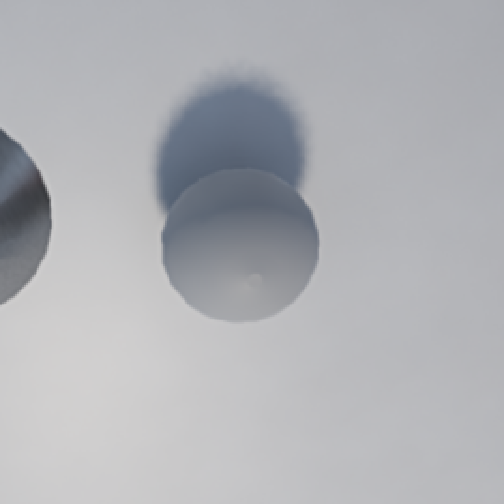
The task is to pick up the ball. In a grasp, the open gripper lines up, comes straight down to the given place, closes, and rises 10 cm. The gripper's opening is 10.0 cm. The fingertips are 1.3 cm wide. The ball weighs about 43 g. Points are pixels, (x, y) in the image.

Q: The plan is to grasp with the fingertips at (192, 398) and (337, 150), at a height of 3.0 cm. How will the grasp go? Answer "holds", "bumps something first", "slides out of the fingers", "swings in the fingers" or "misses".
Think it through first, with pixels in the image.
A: Way in: clear.
The fingers overlap it by 2.1 cm from their tips.
Width at the pads: 4.7 cm
Once gripped, the pads press on it about 15° from head-on.
Weight: about 43 g
Center of mass: (238, 245), 1.1 cm horizontally from the middle of where it's gripped
The pads can hold that.
Answer: holds
